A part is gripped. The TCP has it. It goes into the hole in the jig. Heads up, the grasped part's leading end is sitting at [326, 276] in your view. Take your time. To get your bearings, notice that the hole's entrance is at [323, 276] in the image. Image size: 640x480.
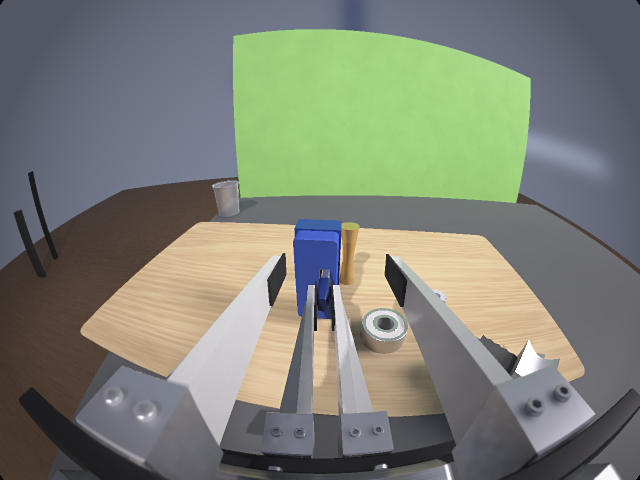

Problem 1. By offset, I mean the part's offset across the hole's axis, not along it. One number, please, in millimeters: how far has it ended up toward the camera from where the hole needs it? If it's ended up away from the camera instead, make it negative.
+2.4 mm
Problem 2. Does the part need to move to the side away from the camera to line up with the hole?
Yes
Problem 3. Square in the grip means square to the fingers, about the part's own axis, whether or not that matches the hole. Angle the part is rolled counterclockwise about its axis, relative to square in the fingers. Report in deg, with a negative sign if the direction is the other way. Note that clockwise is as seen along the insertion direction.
0.9
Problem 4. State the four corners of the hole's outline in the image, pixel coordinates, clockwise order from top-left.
[320, 269], [327, 269], [327, 283], [320, 283]
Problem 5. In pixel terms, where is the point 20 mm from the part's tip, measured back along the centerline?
[323, 293]
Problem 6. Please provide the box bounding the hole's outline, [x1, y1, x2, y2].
[320, 269, 327, 283]
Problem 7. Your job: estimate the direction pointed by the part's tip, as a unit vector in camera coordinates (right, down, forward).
[0.10, -0.45, 0.89]
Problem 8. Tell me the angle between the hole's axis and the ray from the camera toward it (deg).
35.5
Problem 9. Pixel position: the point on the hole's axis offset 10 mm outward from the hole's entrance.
[322, 284]
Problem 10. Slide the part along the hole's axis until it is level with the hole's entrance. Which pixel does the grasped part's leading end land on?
[326, 274]
